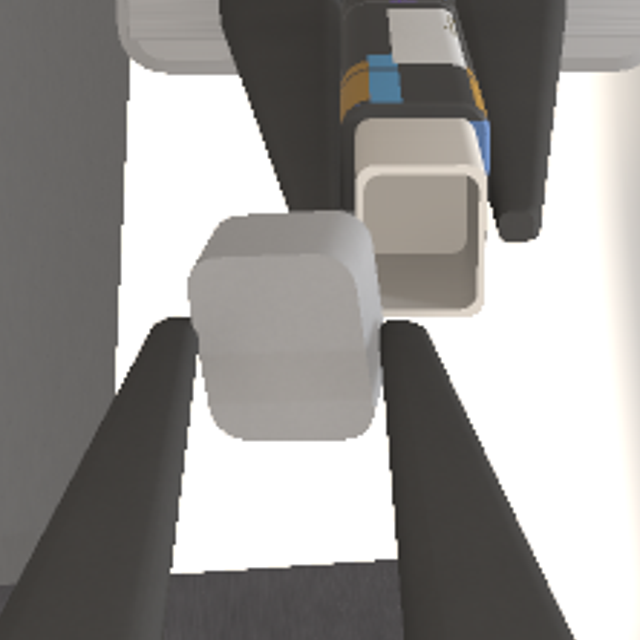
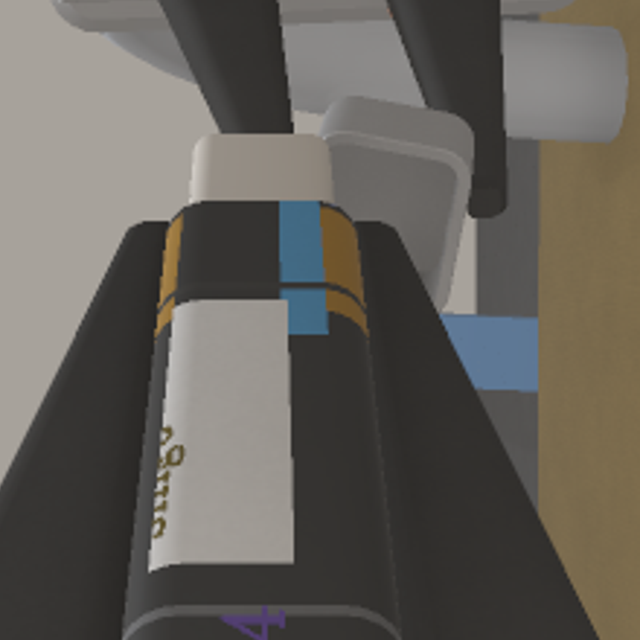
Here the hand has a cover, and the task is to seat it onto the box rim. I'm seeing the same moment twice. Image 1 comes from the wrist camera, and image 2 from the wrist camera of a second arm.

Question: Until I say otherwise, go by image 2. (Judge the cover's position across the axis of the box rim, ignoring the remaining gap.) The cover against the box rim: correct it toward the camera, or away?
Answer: toward the camera
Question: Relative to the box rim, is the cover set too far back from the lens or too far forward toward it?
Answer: Too far back from the lens, 7.2 mm.
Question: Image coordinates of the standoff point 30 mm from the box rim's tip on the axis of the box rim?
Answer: (261, 103)
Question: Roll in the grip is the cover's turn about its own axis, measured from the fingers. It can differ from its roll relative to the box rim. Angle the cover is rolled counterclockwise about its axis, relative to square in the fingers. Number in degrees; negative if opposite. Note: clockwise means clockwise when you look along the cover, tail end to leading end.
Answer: 9
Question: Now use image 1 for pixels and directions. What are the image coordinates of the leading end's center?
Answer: (300, 301)
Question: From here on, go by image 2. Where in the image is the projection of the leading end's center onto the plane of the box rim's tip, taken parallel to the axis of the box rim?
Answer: (383, 249)
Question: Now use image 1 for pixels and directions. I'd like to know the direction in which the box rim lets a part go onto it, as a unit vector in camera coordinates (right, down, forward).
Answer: [0.02, -0.30, 0.95]
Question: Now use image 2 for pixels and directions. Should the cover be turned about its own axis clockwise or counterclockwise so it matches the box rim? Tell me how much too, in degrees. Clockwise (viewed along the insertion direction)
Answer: 7 degrees clockwise
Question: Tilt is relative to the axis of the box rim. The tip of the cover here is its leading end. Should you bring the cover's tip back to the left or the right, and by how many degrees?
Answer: The right, 10°
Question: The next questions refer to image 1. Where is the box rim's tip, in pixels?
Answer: (421, 243)
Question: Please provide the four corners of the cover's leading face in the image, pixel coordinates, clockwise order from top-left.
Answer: (206, 214), (368, 207), (393, 386), (237, 389)
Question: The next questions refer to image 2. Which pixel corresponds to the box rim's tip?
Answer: (261, 209)
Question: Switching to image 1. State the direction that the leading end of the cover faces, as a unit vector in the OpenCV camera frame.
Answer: [0.19, -0.36, 0.91]
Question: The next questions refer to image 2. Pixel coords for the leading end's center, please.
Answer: (380, 228)
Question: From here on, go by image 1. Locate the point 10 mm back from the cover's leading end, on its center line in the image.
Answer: (284, 341)
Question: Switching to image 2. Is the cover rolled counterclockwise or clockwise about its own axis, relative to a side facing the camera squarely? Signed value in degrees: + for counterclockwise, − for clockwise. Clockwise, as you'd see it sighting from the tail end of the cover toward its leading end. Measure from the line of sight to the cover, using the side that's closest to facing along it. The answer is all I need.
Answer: -1
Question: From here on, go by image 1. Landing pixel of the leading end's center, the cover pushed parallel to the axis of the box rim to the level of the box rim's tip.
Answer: (301, 284)
